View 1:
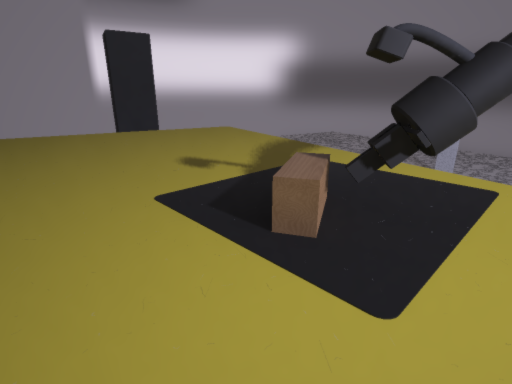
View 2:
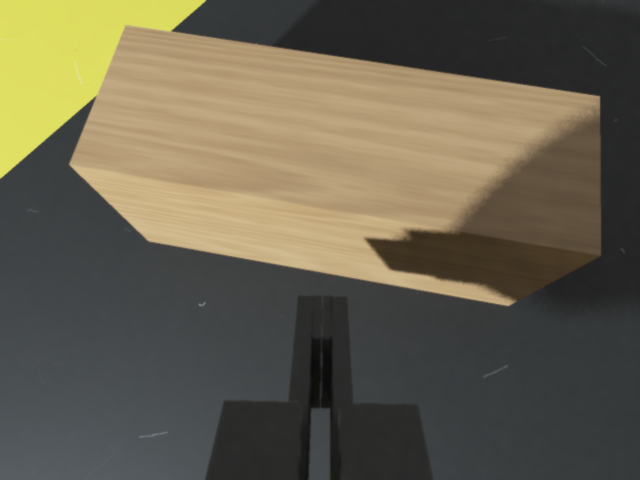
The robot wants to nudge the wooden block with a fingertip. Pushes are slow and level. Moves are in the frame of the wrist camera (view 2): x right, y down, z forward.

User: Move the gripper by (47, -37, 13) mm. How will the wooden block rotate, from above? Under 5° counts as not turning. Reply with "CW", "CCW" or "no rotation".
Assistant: CCW

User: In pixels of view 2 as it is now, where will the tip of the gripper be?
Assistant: (483, 196)

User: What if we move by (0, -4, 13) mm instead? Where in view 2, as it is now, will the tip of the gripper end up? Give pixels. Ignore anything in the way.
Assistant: (321, 309)

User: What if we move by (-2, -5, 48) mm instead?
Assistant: (317, 290)
